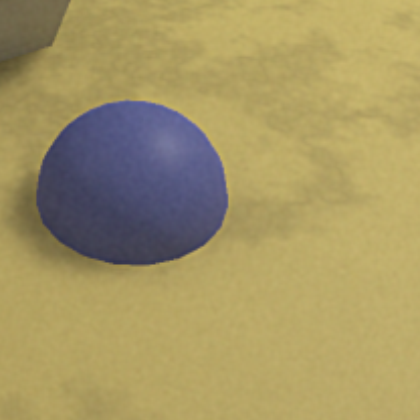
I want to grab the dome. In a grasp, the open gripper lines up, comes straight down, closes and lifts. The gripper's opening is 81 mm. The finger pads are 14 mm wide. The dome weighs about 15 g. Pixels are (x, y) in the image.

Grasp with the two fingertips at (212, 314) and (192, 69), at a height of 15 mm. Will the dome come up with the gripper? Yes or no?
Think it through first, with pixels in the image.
Way in: clear.
The fingers overlap it by 6 mm from their tips.
They meet a corner or a slope.
That's too steep for friction to hold.
Answer: No
